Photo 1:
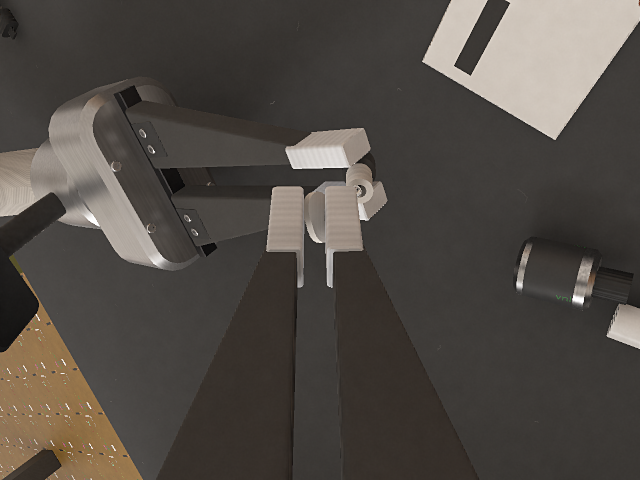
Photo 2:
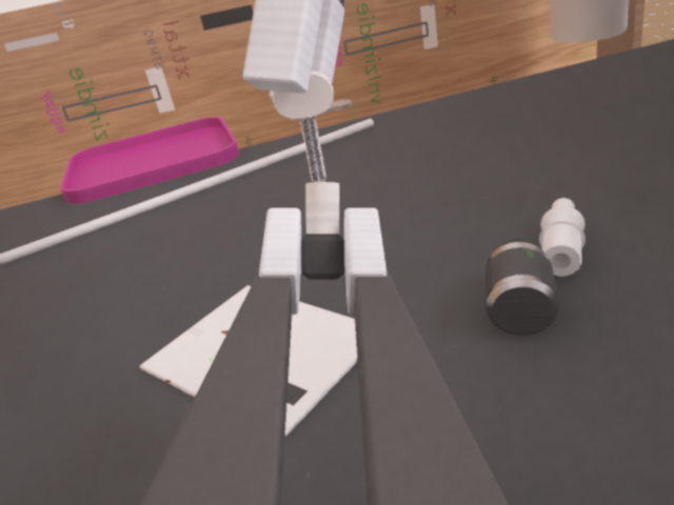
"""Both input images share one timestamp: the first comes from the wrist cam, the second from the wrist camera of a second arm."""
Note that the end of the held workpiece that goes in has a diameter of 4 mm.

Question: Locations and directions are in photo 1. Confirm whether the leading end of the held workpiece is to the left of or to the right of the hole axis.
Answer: left
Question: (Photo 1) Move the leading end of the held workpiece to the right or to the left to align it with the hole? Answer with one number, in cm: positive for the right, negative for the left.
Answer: 0.09
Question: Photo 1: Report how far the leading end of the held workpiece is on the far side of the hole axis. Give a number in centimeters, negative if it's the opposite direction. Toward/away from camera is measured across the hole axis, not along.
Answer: -0.07
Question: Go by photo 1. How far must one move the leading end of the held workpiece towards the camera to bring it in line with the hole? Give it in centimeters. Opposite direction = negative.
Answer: -0.07
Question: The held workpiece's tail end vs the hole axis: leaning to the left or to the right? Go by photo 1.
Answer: left
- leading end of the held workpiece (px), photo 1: [356, 190]
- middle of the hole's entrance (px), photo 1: [359, 191]
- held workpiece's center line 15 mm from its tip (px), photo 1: [331, 208]
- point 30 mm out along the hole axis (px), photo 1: [360, 236]
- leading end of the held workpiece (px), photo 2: [319, 179]
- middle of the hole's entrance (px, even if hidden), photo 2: [322, 183]
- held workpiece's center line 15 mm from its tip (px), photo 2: [308, 124]
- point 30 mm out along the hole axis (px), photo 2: [322, 70]
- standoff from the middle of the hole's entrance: 0.10 cm
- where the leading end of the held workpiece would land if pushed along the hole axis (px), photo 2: [319, 183]
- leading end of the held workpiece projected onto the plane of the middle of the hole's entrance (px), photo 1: [356, 189]
